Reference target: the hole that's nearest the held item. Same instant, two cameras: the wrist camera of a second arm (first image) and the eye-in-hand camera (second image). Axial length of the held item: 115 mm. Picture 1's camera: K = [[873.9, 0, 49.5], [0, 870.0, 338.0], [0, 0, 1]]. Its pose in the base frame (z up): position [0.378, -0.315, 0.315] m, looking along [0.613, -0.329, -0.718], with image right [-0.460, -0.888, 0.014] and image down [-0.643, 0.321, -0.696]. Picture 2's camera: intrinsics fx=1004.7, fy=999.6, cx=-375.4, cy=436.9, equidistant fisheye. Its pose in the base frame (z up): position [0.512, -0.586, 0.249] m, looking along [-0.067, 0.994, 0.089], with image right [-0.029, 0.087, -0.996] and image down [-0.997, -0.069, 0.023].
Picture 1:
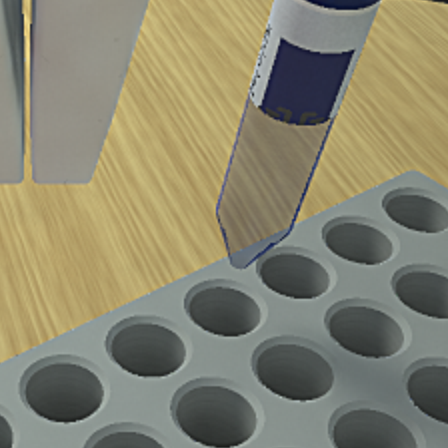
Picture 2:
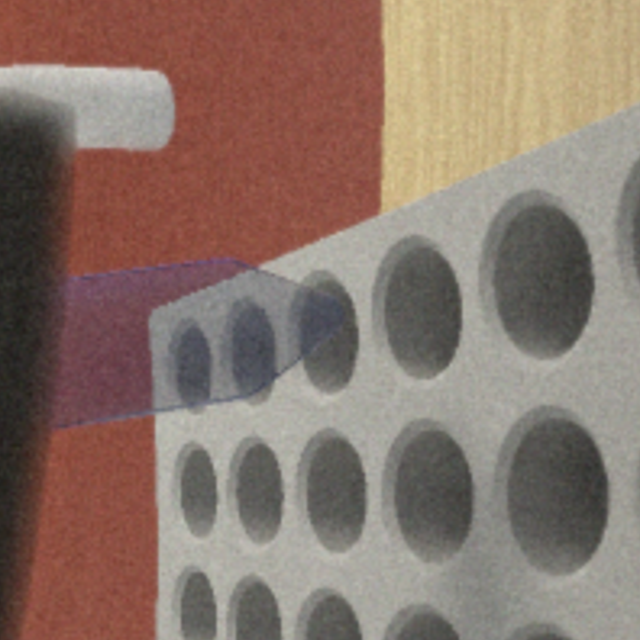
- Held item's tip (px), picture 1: (239, 262)
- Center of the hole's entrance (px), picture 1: (225, 306)
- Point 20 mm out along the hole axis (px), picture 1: (237, 256)
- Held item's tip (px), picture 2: (334, 314)
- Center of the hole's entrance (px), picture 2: (414, 313)
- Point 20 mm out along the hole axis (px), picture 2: (320, 310)
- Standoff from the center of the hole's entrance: 0.0177 m
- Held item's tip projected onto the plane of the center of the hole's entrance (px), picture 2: (417, 316)
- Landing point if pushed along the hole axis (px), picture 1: (229, 307)

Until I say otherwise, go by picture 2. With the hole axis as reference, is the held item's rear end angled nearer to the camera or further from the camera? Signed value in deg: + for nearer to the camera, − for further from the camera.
-1

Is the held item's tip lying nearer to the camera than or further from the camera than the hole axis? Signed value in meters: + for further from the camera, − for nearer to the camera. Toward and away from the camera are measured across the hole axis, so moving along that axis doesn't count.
-0.0008

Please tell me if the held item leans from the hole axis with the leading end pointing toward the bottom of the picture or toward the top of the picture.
Up

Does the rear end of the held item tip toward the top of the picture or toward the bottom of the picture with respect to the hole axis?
Down
